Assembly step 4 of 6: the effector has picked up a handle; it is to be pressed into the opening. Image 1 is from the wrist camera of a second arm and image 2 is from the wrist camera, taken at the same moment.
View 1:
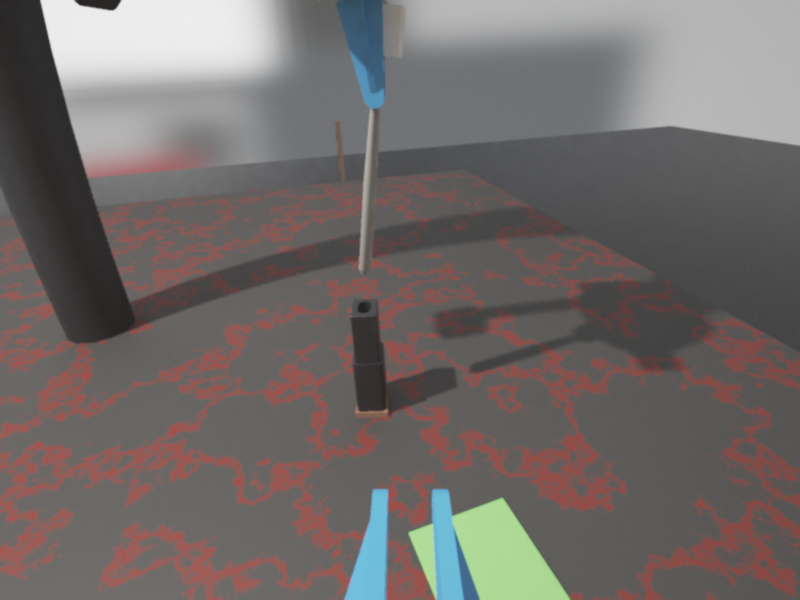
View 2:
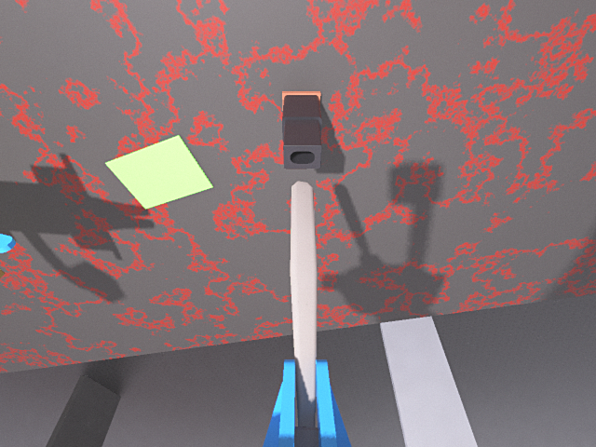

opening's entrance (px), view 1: [364, 307]
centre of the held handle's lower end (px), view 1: [364, 272]
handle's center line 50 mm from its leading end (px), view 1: [369, 192]
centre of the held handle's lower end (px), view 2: [302, 184]
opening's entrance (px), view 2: [302, 157]
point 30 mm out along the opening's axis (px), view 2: [303, 186]
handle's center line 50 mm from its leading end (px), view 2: [303, 259]
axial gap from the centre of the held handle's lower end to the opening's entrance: 24.4 mm
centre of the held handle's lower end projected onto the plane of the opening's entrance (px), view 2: [301, 161]
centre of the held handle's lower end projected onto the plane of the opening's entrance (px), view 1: [367, 307]
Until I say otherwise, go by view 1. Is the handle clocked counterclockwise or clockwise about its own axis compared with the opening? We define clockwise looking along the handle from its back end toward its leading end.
clockwise
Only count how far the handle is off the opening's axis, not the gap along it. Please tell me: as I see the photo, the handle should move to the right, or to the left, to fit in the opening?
To the left
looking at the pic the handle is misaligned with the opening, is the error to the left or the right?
to the right
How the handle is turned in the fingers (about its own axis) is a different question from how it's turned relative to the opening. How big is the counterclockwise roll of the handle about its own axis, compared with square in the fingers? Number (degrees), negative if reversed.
-13
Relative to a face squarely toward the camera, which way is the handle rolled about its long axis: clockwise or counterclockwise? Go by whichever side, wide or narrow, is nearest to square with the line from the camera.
clockwise
